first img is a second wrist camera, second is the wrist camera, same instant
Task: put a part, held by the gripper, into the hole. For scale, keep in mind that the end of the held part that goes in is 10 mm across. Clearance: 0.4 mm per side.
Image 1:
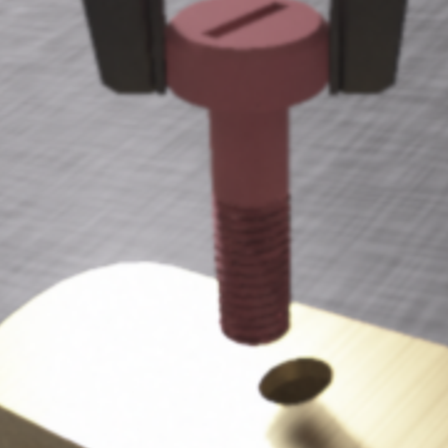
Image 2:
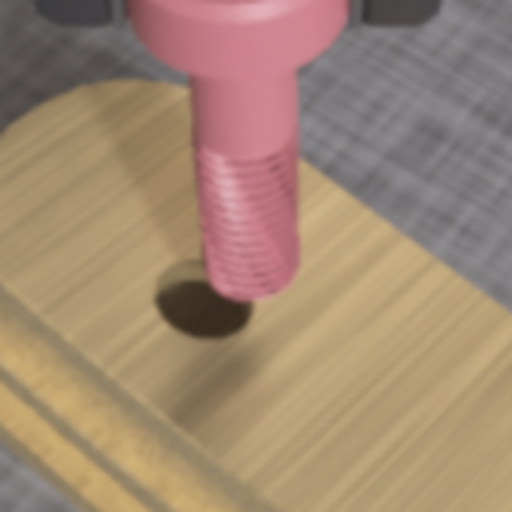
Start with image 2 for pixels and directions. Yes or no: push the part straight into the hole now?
No. Tilt the part's back end 12° right, pivoting on its tip. Move the part 4 mm left and 1 mm farther from the camera. Then push it straight in.
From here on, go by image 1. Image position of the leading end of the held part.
(255, 327)
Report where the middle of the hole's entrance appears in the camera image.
(295, 380)
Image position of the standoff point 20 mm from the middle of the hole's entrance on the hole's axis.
(261, 257)
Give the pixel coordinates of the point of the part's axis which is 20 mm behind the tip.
(251, 195)
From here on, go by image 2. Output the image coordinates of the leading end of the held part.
(251, 265)
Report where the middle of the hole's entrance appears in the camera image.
(204, 298)
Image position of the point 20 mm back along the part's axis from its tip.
(244, 128)
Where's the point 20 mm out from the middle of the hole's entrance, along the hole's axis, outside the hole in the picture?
(235, 174)
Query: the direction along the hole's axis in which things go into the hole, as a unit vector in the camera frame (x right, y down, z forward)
[-0.20, 0.73, 0.66]
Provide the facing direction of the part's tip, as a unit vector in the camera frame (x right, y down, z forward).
[0.00, 0.74, 0.67]
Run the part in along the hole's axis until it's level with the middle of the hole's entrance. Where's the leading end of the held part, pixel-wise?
(237, 315)
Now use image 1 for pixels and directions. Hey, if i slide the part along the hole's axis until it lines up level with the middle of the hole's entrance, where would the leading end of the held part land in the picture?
(269, 377)
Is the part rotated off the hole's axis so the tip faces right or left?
Left
